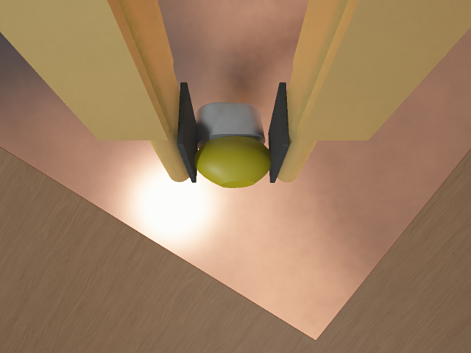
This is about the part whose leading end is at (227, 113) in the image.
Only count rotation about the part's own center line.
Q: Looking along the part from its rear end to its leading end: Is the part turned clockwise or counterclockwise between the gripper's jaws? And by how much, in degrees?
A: 15.5° clockwise

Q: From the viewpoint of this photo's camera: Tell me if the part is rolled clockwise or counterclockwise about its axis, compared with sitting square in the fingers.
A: clockwise

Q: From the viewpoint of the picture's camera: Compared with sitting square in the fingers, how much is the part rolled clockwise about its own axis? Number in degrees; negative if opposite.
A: 15.5
